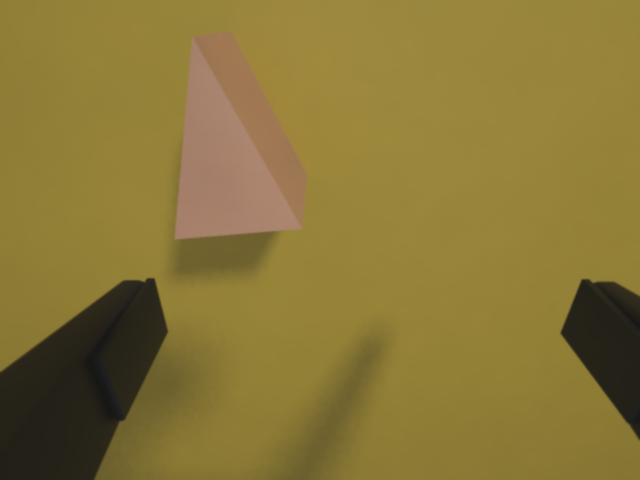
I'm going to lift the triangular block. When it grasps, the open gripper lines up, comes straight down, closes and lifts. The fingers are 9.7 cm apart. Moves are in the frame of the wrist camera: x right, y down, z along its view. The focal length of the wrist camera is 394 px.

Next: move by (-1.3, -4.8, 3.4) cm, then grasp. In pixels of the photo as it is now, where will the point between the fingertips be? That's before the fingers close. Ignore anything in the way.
(313, 140)

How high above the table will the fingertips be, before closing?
1.9 cm

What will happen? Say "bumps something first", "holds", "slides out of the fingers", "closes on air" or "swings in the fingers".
holds

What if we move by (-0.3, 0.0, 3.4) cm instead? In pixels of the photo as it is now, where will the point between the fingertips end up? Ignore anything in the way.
(342, 288)
